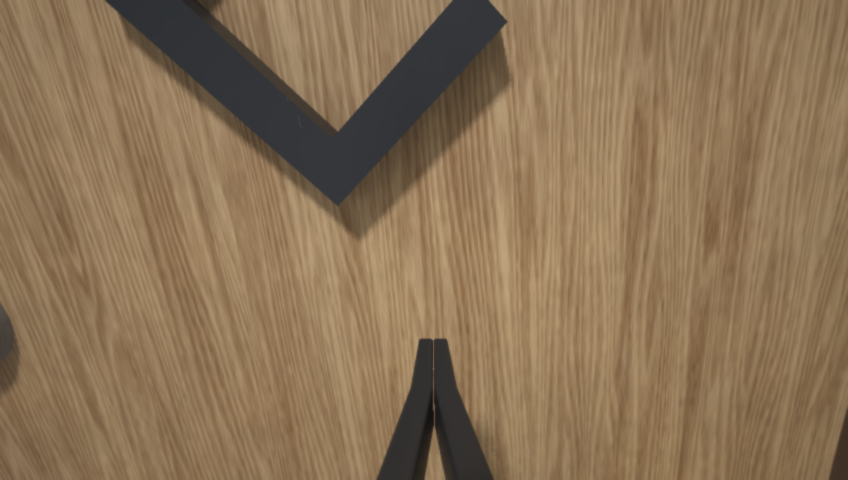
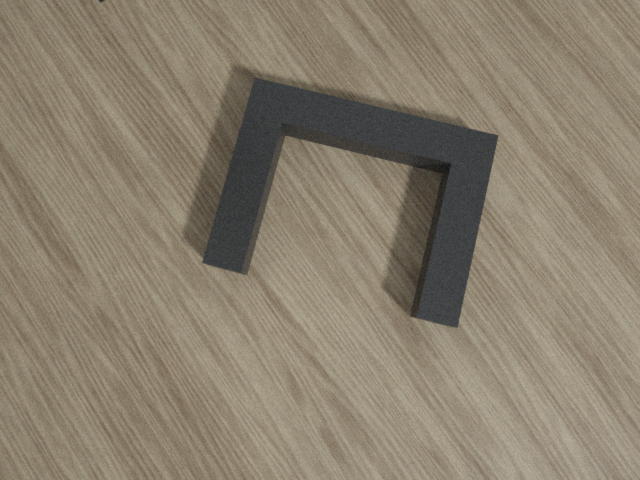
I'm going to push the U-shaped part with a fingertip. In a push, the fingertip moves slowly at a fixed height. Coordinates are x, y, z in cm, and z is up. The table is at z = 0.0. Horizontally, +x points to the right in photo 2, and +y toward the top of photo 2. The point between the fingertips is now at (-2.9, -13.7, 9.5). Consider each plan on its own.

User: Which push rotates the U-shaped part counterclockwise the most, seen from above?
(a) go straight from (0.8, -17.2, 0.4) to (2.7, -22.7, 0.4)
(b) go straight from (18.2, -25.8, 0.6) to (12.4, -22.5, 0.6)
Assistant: (a)

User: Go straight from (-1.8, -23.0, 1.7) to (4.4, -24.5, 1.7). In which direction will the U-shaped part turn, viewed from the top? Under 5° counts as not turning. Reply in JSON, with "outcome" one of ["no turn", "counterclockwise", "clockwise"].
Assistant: {"outcome": "counterclockwise"}

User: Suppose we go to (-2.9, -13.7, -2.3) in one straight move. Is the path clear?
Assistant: No

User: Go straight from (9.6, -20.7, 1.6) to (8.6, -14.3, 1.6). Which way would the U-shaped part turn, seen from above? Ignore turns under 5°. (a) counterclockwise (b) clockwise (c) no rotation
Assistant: c

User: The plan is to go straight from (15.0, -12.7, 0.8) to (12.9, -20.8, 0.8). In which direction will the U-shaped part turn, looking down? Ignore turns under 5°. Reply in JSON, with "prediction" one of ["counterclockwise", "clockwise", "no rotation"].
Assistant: {"prediction": "clockwise"}

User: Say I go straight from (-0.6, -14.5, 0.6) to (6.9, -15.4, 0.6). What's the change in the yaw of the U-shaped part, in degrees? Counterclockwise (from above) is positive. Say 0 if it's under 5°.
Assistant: -15

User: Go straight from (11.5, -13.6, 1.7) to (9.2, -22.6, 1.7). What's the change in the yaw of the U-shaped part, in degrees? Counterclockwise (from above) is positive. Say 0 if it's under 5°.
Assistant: 0

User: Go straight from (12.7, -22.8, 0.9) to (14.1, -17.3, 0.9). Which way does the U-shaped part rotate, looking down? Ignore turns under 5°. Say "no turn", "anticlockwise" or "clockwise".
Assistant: anticlockwise

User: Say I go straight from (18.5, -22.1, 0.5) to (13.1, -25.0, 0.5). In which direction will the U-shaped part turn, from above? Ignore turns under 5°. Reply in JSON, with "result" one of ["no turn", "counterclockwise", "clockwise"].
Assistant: {"result": "clockwise"}

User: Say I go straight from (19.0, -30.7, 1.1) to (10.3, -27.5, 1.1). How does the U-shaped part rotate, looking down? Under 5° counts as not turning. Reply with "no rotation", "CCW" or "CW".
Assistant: CW
